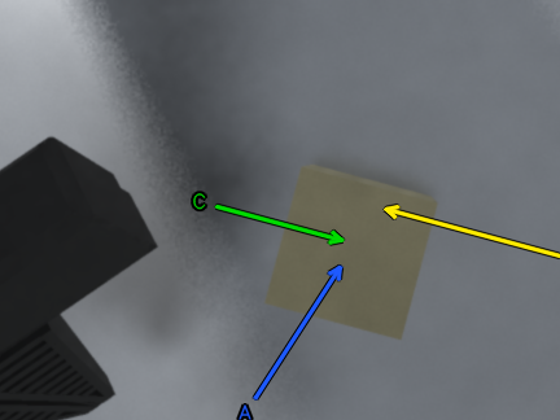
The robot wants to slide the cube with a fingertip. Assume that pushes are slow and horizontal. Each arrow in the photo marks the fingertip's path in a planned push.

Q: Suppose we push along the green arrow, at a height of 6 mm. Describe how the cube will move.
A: It slides along with almost no turn.

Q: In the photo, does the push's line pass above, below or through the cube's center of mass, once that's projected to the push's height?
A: Through it

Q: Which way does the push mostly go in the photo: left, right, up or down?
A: right

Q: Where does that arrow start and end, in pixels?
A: From [216, 206] to [341, 240]
